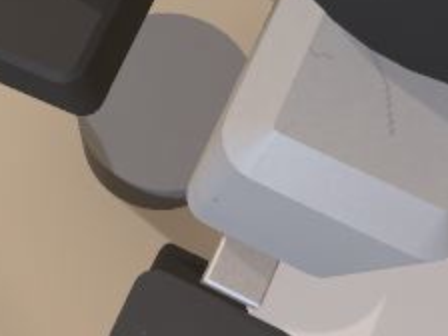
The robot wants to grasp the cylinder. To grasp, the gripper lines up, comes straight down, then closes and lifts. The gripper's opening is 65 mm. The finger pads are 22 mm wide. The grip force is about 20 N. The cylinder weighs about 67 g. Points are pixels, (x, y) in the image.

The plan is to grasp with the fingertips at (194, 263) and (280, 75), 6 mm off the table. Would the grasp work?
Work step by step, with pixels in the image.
Way in: clear.
The fingers overlap it by 34 mm from their tips.
They meet a corner or a slope.
That's too steep for friction to hold.
Answer: No.
